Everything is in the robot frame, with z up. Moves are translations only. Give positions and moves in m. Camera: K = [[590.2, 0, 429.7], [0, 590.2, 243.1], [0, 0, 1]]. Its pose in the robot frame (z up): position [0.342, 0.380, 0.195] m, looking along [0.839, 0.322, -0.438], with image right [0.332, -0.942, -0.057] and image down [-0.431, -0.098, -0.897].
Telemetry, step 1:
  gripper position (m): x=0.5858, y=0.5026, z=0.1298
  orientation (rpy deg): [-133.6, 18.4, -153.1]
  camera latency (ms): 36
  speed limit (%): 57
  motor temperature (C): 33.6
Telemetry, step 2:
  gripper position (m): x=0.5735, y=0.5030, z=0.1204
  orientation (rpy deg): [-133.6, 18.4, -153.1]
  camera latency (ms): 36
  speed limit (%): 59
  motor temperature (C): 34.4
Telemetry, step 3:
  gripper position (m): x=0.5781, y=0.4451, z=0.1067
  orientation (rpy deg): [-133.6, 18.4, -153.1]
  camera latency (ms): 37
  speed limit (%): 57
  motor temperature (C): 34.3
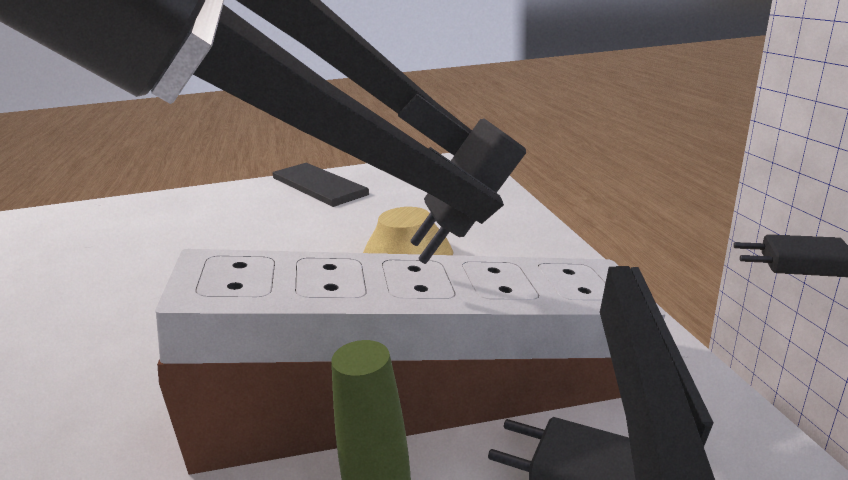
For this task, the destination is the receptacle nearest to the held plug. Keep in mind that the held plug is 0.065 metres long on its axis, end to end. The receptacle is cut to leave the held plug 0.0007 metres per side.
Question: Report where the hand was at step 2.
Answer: x=0.5735, y=0.5030, z=0.1204

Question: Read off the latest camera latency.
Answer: 37 ms

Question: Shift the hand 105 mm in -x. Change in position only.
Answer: x=-0.1050, y=0.0000, z=0.0000

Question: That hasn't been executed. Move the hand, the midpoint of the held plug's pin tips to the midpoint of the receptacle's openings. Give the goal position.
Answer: x=0.5771, y=0.4456, z=0.0939
